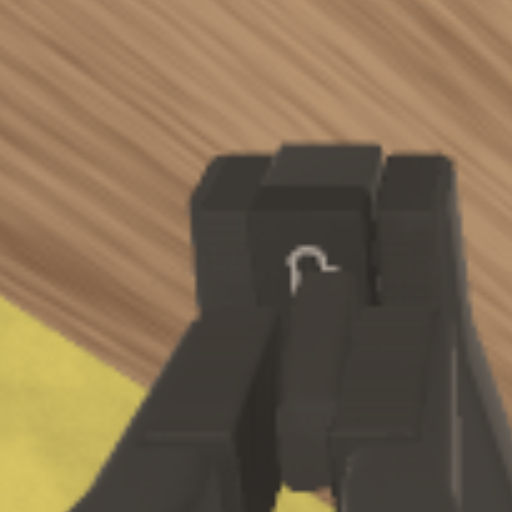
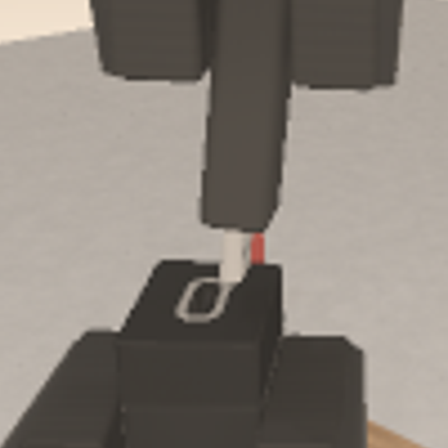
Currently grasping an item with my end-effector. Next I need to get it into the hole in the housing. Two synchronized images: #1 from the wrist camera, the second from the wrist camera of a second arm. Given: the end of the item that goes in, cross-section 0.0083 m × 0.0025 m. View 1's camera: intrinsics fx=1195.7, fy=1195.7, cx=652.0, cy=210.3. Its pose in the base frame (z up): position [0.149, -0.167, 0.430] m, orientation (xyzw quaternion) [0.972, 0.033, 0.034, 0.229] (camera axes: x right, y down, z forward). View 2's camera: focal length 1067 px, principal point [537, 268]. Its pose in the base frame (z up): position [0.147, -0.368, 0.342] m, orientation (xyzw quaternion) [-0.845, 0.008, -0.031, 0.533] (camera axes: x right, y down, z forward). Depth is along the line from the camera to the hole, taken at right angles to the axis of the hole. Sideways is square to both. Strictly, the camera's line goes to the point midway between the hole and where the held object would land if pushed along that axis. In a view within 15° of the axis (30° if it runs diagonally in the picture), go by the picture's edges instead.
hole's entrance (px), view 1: [310, 280]
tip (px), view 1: [332, 293]
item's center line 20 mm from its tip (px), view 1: [323, 356]
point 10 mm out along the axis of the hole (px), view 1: [296, 318]
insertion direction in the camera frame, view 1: [-0.08, -0.45, 0.89]
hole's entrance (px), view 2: [204, 299]
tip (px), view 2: [234, 273]
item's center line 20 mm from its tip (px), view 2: [250, 106]
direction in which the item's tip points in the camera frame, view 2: [-0.17, 0.94, 0.29]
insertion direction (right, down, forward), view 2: [-0.07, 0.90, 0.43]
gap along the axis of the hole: 4 mm
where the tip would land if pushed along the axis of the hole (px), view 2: [236, 299]
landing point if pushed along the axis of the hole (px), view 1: [336, 280]
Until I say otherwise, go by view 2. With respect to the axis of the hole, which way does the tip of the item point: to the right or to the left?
left
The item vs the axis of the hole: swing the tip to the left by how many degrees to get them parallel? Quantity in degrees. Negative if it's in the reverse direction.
-7.6
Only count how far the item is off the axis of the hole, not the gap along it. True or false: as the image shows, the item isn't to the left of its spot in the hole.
True
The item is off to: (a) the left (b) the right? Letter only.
b
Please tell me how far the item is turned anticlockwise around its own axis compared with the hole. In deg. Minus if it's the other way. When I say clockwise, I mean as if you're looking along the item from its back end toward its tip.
0.0
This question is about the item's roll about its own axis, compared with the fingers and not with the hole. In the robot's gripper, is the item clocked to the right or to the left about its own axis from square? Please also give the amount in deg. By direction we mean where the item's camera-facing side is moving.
right, 0.4°
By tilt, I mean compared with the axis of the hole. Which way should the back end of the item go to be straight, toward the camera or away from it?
Toward the camera, by 6.4°.
